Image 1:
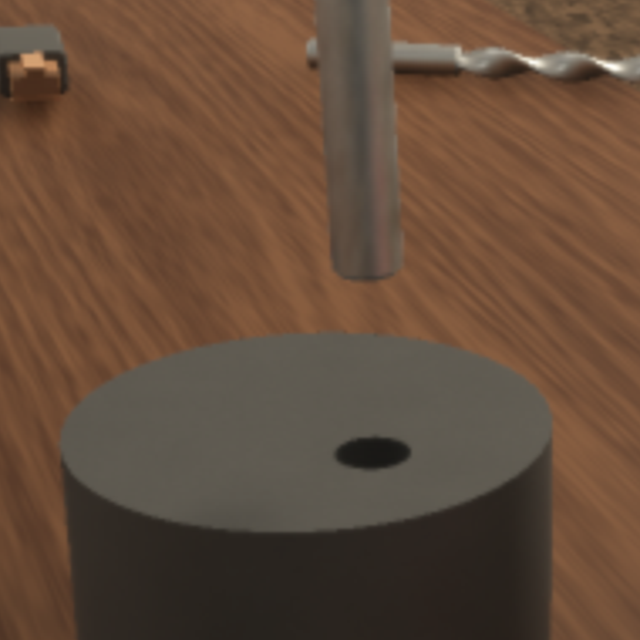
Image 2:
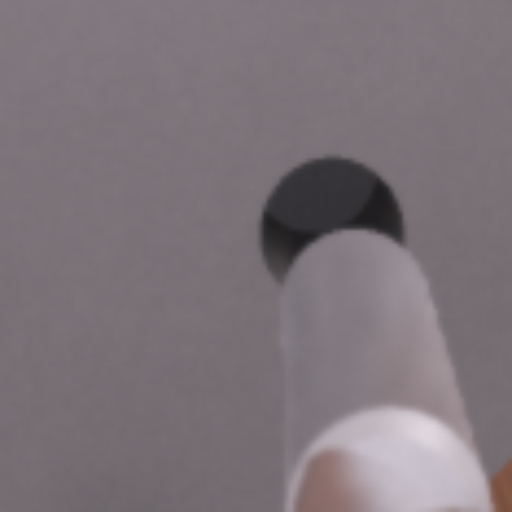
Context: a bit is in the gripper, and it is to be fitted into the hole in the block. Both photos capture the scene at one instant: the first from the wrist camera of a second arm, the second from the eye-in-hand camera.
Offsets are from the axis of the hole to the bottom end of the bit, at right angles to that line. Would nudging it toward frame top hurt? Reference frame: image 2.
Yes
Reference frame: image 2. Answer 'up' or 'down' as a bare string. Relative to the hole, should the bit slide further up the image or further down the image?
down
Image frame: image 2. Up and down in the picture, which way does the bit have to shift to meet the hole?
Down
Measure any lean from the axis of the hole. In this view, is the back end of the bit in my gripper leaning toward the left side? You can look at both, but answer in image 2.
Yes
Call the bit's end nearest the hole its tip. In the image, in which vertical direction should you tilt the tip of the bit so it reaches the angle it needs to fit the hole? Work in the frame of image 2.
Up
